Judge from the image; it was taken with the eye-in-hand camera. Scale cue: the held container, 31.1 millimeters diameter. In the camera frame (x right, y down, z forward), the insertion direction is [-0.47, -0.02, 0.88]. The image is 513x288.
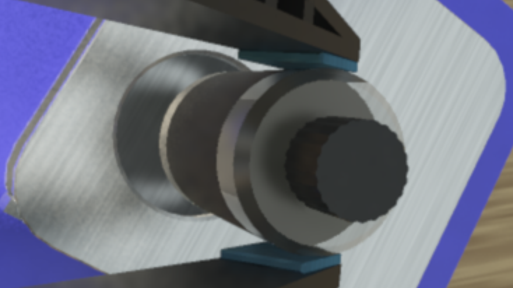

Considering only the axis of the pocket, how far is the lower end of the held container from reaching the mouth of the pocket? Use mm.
6 mm
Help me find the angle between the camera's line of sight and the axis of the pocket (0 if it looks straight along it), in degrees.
18
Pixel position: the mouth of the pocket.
[200, 135]
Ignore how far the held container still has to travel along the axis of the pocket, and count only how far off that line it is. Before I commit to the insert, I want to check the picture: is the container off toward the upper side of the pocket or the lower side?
It's off toward the lower side in the picture.
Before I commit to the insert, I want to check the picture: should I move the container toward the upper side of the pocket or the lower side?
Move it toward the upper side in the picture.
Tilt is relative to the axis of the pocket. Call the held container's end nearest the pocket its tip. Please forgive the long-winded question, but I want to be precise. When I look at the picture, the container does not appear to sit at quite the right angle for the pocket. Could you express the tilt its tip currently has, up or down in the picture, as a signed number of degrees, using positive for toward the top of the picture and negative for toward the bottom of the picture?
+2°
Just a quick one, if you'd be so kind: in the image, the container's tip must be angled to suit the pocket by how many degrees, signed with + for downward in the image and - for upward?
+2°
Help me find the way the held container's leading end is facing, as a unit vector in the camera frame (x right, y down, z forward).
[-0.45, -0.05, 0.89]
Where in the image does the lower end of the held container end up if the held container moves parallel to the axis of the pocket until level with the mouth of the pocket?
[219, 141]
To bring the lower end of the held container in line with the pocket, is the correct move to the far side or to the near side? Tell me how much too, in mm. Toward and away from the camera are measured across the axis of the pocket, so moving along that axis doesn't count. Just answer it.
4 mm to the near side
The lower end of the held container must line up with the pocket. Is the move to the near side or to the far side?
Near side
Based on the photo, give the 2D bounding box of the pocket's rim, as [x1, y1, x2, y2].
[117, 53, 276, 217]
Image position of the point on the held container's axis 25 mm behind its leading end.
[267, 150]
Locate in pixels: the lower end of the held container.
[227, 142]
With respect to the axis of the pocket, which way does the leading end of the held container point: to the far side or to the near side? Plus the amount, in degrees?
1 deg to the far side
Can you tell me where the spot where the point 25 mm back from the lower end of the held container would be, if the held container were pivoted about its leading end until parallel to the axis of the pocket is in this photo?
[270, 146]
